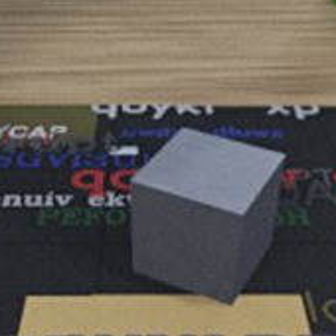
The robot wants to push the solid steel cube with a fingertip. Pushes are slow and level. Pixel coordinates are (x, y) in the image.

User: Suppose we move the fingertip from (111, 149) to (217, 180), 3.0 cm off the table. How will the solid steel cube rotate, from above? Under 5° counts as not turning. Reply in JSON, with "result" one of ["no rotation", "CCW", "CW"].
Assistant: {"result": "CW"}
